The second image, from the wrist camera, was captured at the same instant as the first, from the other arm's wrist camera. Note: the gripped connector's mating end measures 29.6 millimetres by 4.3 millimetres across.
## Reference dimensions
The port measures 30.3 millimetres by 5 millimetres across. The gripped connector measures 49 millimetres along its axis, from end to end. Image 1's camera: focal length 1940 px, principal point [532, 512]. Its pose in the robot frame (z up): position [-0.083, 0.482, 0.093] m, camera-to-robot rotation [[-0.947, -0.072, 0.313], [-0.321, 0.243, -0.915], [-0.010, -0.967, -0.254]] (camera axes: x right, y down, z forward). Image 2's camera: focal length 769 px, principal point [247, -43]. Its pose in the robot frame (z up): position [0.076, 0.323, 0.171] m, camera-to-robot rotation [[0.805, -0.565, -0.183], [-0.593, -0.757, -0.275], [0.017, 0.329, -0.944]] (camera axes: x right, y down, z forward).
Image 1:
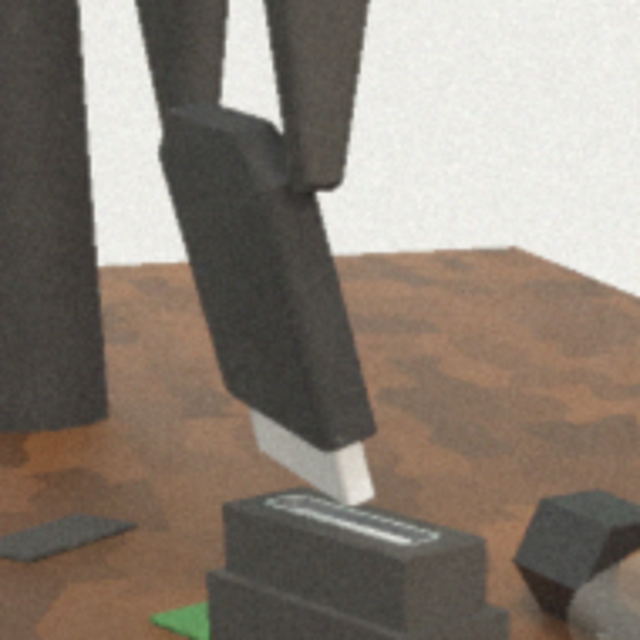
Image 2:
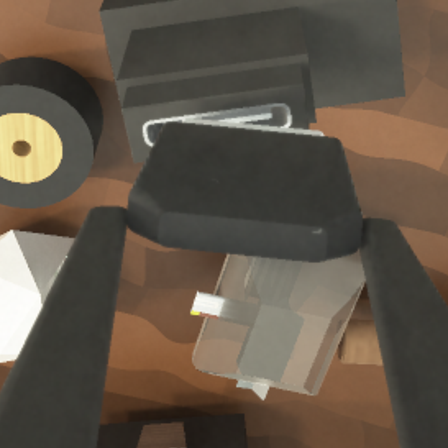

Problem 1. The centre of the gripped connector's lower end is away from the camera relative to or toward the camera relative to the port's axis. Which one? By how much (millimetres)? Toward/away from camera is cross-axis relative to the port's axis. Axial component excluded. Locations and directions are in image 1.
Away, 6.1 mm

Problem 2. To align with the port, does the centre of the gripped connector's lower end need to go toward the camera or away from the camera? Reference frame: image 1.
Toward

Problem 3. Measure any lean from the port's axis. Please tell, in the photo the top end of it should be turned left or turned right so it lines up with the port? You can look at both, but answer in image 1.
right

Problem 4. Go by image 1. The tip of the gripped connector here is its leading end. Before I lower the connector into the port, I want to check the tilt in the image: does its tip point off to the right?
Yes

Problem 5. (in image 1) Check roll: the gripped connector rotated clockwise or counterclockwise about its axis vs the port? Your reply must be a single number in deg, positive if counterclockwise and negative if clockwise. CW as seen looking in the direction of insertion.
-13

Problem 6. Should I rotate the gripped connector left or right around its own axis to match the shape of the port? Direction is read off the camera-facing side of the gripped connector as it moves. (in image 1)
Right

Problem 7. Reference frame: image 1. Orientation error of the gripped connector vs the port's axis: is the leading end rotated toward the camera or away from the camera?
Away

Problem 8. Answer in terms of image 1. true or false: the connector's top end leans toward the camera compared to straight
true
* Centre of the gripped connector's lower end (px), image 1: [315, 472]
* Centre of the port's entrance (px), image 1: [349, 518]
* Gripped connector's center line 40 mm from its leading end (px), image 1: [237, 188]
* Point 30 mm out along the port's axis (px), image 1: [341, 293]
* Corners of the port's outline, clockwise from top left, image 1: [266, 502], [296, 495], [438, 536], [408, 544]
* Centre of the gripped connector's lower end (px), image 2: [252, 134]
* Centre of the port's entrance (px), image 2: [217, 125]
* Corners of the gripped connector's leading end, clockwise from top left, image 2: [182, 117], [324, 131], [322, 151], [180, 137]
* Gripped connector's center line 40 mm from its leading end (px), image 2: [244, 211]
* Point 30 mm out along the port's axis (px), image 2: [213, 215]
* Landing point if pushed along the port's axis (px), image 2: [251, 121]
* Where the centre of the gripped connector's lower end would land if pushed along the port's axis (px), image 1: [316, 508]

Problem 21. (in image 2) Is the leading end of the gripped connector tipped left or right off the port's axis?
Right

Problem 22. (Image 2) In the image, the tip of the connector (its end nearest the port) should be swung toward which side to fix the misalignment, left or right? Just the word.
left
